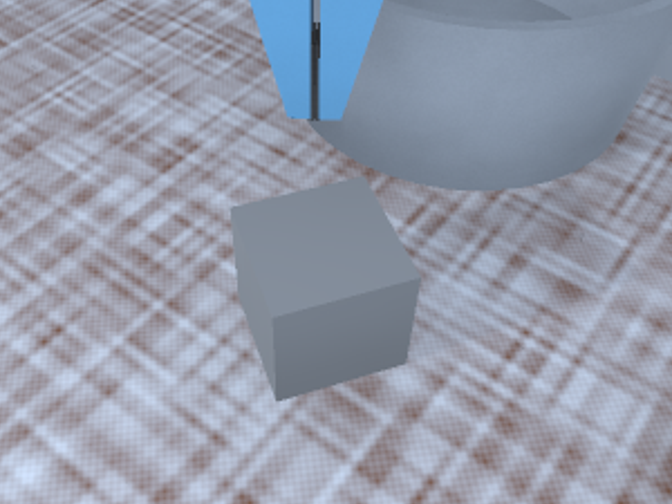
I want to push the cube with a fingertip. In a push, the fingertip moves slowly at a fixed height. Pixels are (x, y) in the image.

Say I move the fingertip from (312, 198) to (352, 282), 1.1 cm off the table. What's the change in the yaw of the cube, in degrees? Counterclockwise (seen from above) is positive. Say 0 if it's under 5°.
-26
